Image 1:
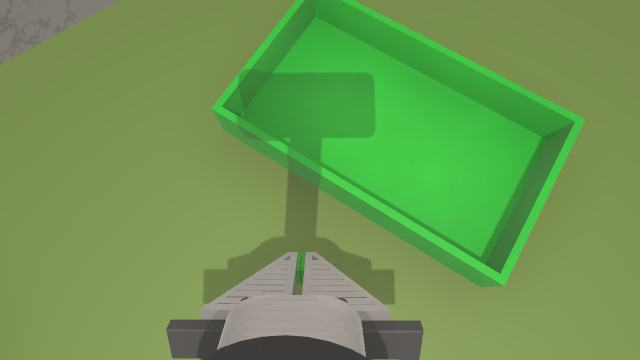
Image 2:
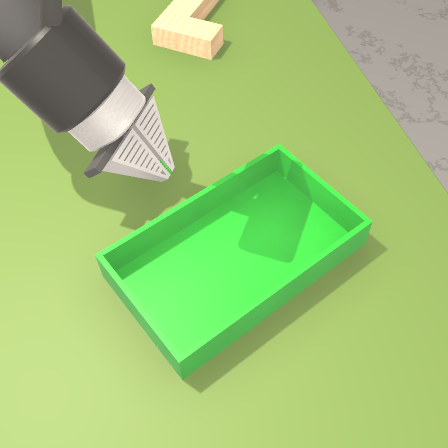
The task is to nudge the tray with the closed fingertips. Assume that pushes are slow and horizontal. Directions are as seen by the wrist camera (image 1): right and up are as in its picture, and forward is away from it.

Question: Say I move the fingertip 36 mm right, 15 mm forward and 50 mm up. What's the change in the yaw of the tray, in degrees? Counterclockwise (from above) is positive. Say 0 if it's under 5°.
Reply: 0

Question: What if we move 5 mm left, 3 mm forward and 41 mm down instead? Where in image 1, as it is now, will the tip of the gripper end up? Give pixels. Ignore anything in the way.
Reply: (291, 337)
